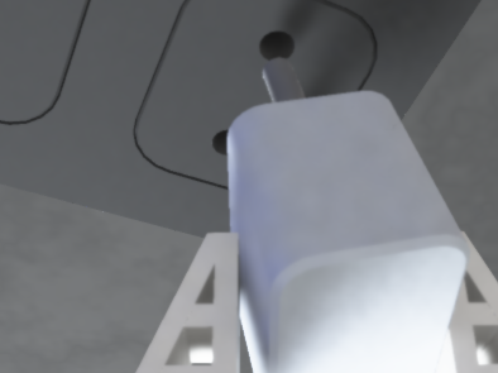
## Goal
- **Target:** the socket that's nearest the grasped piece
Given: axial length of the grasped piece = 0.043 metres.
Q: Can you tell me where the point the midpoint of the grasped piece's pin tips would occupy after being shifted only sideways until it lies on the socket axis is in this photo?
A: (252, 105)
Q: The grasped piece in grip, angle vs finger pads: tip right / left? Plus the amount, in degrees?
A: Left, 12°
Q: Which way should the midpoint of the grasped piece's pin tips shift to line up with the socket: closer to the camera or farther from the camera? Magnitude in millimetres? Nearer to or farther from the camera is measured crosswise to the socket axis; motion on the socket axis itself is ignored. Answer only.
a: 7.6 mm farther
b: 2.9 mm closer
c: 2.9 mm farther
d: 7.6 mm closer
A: b
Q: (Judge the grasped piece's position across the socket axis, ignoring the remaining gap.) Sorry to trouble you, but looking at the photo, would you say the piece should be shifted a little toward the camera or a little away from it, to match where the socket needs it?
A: toward
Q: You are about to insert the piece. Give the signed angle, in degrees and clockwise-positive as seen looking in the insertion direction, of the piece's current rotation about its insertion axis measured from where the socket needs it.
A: -24°
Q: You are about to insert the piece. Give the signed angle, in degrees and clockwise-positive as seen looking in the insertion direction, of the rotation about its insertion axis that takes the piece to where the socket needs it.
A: +24°
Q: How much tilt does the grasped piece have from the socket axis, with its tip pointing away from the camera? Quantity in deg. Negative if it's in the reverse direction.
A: -4
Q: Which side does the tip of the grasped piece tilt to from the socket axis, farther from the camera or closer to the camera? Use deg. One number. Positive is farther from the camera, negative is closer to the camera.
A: -4
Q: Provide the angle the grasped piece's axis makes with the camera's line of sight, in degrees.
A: 42°
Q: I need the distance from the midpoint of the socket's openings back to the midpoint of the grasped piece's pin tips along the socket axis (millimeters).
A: 2.3 mm
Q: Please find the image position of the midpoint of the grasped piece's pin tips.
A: (275, 119)
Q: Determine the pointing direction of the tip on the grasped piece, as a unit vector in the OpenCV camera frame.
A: [-0.21, -0.67, 0.72]
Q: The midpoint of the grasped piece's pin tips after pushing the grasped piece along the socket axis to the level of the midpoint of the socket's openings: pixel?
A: (274, 110)
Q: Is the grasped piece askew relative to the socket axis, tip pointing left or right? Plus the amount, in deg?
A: Left, 9°
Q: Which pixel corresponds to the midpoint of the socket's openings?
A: (251, 96)
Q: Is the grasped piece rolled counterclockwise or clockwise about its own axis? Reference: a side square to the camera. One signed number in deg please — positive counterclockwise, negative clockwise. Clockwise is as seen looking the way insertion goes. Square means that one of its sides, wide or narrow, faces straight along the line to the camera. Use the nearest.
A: -16
